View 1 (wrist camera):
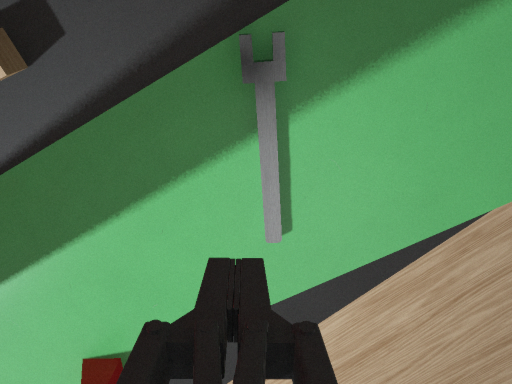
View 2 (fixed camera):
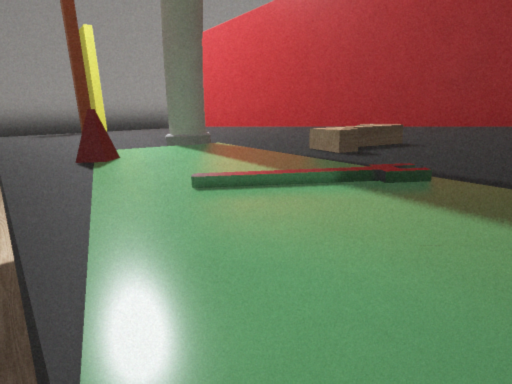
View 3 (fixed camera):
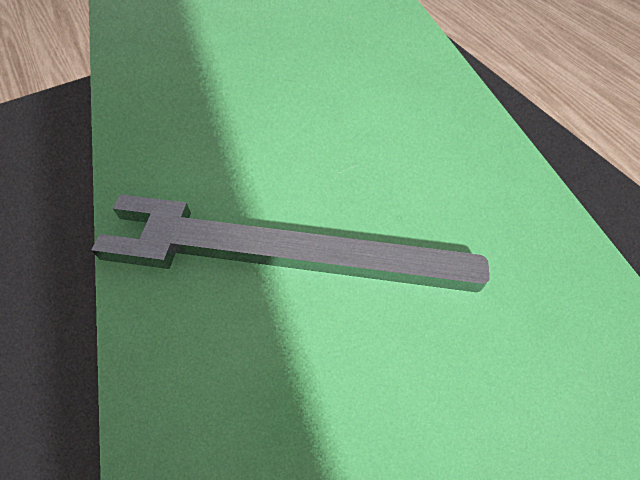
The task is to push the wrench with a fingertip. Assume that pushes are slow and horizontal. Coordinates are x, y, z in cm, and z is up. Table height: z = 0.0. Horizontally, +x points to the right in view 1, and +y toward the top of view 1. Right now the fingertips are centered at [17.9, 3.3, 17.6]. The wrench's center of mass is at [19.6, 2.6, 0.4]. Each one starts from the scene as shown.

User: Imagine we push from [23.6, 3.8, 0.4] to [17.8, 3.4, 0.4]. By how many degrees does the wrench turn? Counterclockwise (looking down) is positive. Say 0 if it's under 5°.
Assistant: 21

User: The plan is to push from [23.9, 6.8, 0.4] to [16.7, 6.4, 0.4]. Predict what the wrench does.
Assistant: It slides, and turns counterclockwise by about 30° (seen from above).

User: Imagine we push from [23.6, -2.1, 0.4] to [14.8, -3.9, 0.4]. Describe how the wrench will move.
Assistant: It slides, and turns clockwise by about 35° (seen from above).

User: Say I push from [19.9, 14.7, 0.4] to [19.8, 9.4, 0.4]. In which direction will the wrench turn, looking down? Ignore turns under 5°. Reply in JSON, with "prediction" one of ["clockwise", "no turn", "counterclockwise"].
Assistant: {"prediction": "no turn"}

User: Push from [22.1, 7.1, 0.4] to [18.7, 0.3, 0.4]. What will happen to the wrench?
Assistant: It slides along with almost no turn.

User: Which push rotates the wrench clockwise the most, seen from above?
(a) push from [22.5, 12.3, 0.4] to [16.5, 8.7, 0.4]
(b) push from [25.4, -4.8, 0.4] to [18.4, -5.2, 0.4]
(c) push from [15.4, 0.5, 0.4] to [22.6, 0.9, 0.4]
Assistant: (b)
